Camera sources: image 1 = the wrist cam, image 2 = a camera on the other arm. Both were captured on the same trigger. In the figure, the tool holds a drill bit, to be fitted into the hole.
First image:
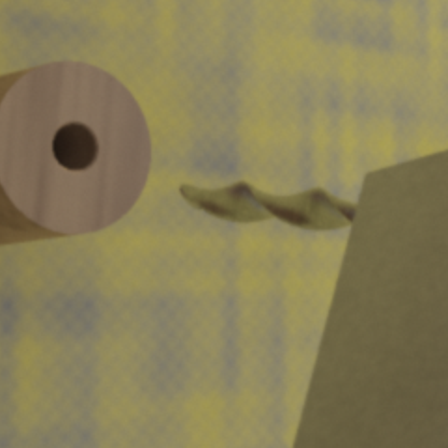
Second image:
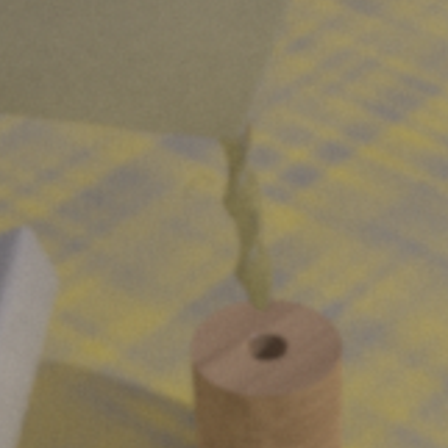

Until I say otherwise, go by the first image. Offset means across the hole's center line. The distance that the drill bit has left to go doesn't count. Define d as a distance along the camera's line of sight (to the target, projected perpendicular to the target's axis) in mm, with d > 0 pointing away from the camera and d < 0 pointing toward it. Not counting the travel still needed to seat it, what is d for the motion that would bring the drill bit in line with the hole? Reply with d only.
-3
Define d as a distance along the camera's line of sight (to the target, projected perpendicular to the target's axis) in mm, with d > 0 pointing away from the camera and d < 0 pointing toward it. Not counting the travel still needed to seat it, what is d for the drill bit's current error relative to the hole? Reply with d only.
3
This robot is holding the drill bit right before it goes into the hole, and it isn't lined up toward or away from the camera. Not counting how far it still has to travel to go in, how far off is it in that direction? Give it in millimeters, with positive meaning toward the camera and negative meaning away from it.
-3 mm
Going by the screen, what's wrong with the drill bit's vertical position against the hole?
It's low
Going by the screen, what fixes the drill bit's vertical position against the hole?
Bring it higher
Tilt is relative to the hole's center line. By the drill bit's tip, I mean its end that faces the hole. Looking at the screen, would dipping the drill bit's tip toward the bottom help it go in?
Yes
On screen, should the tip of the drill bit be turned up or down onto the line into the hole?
down
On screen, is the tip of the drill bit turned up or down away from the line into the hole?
up
